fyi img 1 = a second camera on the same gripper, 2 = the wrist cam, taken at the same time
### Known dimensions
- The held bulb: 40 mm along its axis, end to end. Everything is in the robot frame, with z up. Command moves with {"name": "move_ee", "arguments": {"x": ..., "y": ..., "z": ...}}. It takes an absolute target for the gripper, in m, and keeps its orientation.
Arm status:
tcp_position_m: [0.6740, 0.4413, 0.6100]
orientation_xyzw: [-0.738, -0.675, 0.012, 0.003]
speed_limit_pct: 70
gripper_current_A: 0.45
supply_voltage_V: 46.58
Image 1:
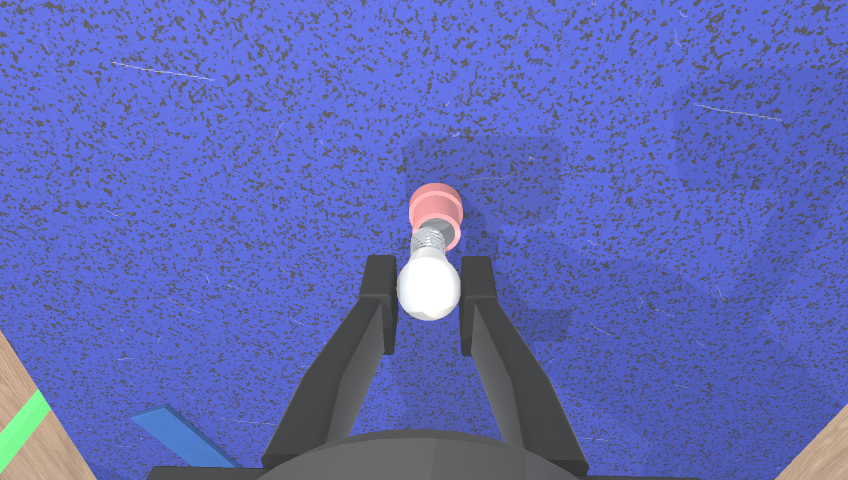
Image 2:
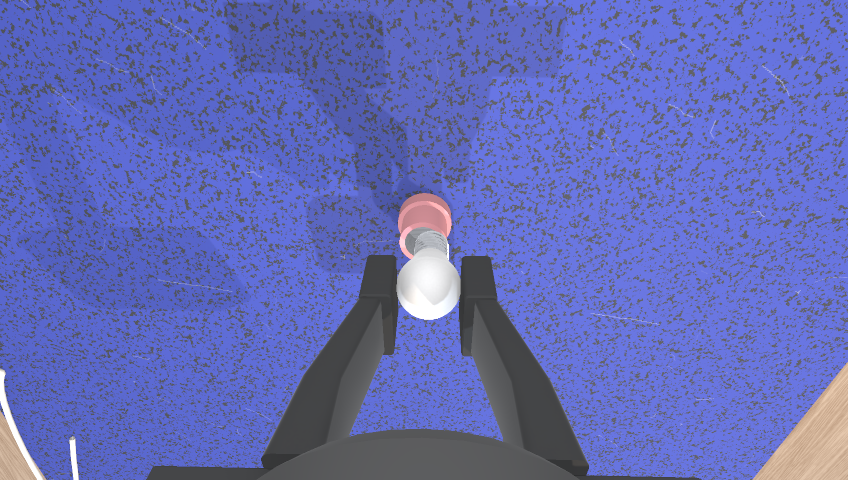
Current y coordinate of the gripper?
0.4413 m
